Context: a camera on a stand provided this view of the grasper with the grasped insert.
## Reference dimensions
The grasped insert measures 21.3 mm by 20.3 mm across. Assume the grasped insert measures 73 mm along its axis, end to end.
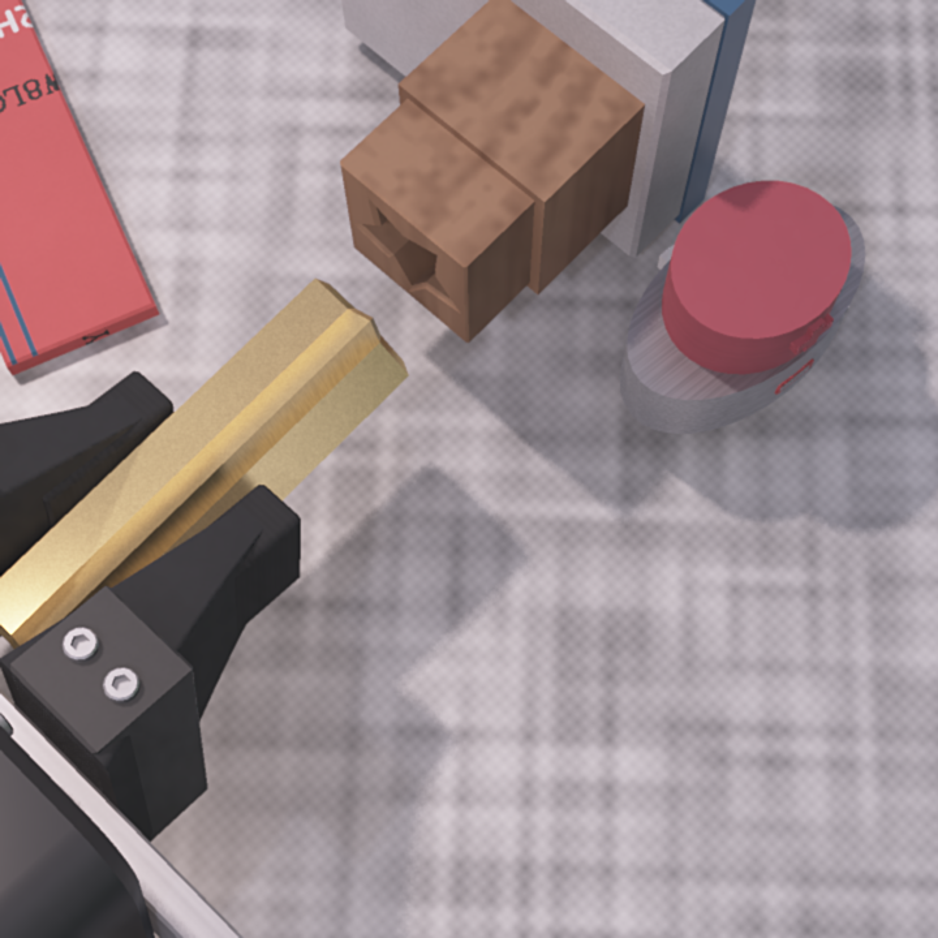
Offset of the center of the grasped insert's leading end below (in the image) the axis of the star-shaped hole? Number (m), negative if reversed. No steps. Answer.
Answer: +0.0033
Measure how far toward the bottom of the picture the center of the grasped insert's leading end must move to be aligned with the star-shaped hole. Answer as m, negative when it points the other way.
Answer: -0.0033
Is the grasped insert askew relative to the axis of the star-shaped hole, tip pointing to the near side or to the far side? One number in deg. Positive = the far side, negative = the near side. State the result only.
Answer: -3
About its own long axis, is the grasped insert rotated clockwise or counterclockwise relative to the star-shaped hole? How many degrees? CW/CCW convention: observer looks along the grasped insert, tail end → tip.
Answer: Counterclockwise, 14°
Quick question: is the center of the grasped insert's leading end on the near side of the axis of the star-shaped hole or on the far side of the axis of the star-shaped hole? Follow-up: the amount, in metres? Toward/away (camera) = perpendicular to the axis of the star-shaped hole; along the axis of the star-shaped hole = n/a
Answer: Near side, 0.0032 m
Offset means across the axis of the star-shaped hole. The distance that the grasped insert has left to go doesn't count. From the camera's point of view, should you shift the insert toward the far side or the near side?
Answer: The far side
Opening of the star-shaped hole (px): (405, 257)
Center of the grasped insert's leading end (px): (364, 324)
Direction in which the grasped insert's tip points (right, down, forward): [0.69, -0.70, 0.18]
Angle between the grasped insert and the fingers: 15°
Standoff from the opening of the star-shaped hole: 0.0138 m
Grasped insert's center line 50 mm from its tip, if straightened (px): (136, 543)
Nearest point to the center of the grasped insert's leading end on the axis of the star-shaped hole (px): (346, 313)
